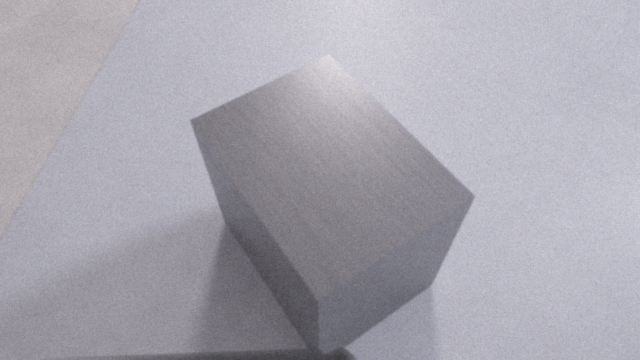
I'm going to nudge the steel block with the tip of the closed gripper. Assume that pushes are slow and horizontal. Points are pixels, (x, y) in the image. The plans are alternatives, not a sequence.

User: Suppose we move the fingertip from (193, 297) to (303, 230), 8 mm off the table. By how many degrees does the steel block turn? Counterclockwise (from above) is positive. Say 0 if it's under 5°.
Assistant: -17

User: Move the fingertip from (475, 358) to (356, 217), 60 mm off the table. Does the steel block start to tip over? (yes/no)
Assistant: no

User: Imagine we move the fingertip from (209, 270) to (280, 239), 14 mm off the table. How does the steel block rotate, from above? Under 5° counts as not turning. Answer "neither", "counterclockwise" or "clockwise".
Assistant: clockwise

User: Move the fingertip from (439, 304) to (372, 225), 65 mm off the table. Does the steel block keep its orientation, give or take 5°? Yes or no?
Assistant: Yes
